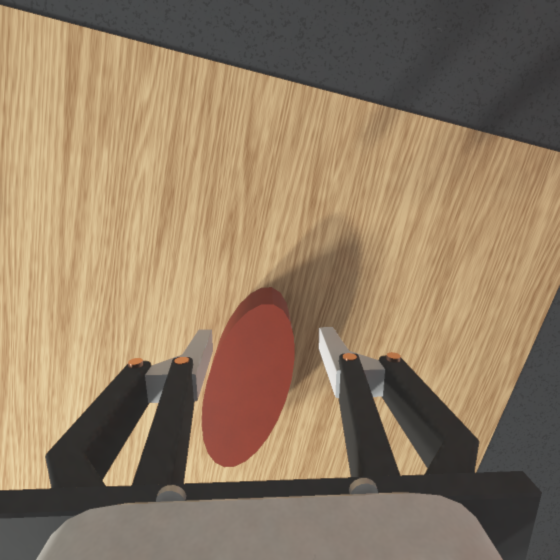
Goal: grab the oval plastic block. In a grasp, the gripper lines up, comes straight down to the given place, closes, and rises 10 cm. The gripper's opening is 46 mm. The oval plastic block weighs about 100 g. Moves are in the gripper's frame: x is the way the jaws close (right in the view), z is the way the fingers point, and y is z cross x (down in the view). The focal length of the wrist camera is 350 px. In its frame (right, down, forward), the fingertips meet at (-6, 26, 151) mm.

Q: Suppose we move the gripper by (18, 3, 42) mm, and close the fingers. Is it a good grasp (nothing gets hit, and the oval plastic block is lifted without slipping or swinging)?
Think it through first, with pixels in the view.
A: Open fingertips: (256, 312) and (339, 310)
Their height above the table: 19 mm
Way in: a finger hits the oval plastic block at (244, 329).
Answer: No

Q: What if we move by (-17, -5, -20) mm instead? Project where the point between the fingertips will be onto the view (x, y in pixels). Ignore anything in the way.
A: (221, 352)

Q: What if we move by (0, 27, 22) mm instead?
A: (266, 370)

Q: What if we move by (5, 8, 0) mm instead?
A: (276, 356)

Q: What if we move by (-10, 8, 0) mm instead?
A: (242, 356)
